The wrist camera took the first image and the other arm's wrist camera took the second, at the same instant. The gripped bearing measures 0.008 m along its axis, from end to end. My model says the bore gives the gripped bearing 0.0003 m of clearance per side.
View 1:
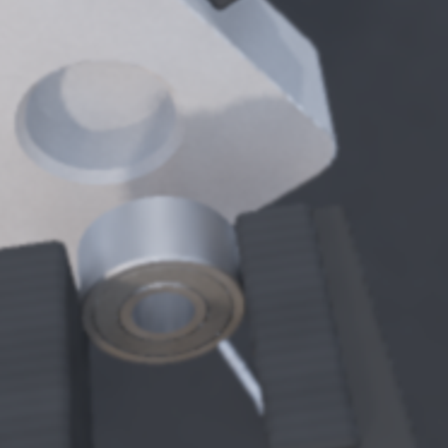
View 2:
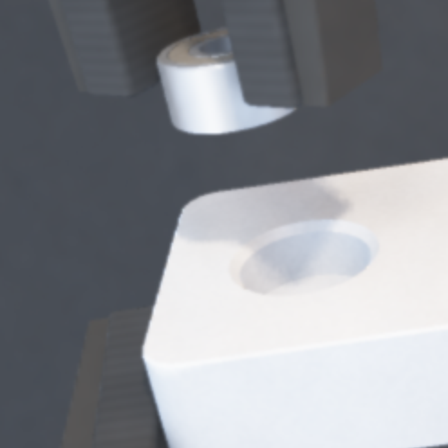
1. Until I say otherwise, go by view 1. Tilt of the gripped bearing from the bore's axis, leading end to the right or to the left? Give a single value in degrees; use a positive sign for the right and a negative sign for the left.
-1.2
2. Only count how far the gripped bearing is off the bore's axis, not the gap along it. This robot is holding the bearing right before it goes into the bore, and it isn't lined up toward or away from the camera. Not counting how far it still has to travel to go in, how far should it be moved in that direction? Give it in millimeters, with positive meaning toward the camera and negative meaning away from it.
-1 mm
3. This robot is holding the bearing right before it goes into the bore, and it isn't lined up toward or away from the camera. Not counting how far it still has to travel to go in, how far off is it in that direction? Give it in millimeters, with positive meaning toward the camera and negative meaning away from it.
+1 mm
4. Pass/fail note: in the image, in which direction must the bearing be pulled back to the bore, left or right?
Left
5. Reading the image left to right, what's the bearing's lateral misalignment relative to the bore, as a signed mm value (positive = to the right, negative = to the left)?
+5 mm
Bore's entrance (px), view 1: (100, 124)
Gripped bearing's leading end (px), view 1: (157, 252)
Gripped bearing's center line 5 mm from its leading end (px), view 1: (161, 289)
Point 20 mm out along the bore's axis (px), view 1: (104, 258)
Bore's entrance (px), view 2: (304, 255)
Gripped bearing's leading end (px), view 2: (239, 106)
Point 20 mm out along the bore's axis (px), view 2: (275, 111)
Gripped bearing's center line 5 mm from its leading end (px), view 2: (230, 68)
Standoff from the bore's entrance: 20 mm
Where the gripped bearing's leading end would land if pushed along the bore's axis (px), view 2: (269, 250)
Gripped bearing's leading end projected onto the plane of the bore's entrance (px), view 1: (148, 117)
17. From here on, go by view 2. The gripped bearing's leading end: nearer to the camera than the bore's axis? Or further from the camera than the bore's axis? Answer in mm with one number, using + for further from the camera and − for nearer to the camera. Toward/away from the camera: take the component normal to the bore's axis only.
3
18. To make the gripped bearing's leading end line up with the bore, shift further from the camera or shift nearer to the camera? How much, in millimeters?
Nearer, 3 mm
